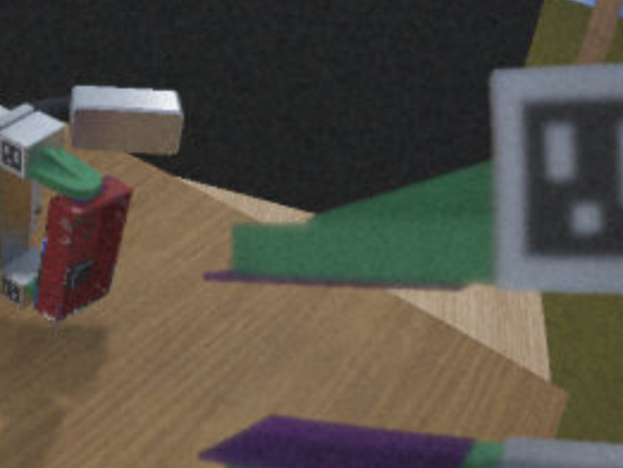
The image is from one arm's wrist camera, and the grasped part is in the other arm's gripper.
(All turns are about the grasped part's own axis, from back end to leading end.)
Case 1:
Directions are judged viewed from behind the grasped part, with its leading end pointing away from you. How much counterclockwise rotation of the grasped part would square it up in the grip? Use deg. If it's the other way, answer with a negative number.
-8
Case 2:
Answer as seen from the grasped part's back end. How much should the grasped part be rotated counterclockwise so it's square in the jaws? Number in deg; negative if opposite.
-8
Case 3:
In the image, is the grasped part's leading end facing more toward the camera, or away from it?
Toward
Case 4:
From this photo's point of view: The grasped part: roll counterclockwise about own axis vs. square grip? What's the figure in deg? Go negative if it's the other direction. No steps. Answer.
-8
